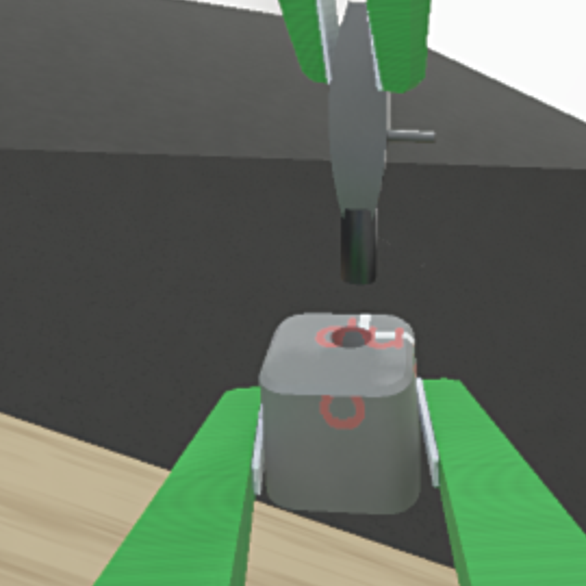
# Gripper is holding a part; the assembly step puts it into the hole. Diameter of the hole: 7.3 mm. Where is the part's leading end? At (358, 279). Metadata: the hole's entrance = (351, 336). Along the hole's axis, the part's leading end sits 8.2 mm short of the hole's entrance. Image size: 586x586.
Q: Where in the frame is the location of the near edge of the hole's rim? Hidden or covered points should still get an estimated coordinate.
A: (351, 347)
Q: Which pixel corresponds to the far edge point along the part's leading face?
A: (357, 274)
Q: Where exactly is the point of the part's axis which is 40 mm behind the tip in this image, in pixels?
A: (360, 53)
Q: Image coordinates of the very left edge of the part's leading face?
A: (340, 279)
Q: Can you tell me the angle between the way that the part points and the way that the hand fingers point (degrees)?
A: 16 degrees
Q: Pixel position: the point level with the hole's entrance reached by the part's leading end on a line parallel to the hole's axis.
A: (361, 325)
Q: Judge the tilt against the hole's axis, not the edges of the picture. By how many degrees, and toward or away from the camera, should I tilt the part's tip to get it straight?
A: 9 degrees, away from the camera.
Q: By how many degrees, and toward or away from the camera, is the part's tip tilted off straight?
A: 9 degrees, toward the camera.
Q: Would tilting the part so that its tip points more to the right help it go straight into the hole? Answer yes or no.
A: yes
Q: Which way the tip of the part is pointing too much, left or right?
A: It points too much to the left.
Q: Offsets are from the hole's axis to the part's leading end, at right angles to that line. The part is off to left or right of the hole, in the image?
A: Right
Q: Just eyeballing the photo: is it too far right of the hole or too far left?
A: It's too far right.
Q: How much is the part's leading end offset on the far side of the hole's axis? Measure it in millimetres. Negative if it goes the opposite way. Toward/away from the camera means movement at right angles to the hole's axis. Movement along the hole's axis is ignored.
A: +3
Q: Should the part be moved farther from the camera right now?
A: No
